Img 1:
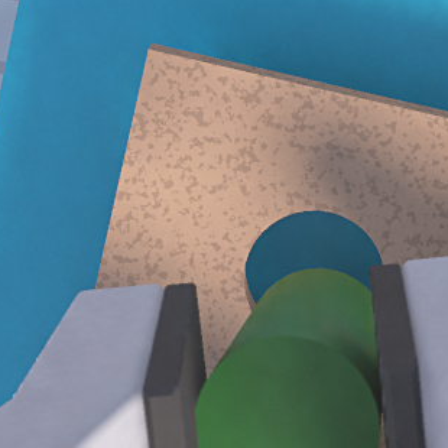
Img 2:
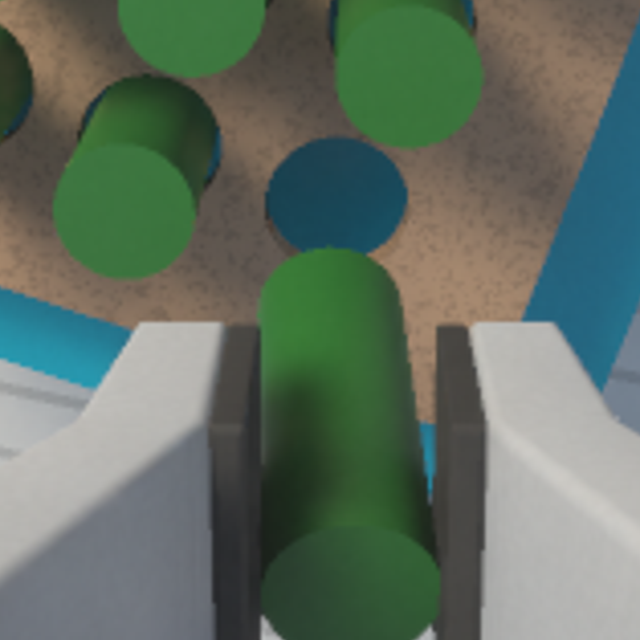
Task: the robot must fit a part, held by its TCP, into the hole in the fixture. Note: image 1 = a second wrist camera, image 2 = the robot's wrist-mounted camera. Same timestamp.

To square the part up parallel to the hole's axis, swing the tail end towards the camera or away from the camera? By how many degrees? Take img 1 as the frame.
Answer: Away, 9°
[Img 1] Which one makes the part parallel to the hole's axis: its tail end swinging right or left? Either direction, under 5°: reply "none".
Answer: none
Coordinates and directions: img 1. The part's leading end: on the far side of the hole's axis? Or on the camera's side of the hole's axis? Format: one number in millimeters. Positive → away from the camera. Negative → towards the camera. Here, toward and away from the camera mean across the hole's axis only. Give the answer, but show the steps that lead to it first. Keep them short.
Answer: Img 1: tip at (318, 338), hole at (314, 279)
Img 2: tip at (330, 310), hole at (336, 206)
Let g be the gap along the axis, d the offset away from img 1's camera, and s the offset to the right in img 1
s ≈ 0.3 mm
In img 1 it looks 5.4 mm out along the axis: 0.28 g + 0.96 d = 5.4
In img 2 it looks 9.4 mm out along the axis: 0.31 g - 0.95 d - 0.06 s = 9.4
Solving: g = 25.1 mm, d = -1.7 mm
Answer: -1.7
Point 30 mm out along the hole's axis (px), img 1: (315, 374)
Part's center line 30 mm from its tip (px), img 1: (295, 402)
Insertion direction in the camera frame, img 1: [0.01, -0.14, 0.99]
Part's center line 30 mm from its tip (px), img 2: (345, 514)
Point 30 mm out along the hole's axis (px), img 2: (334, 314)
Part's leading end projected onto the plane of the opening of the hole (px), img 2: (332, 221)
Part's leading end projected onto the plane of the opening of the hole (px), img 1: (316, 263)
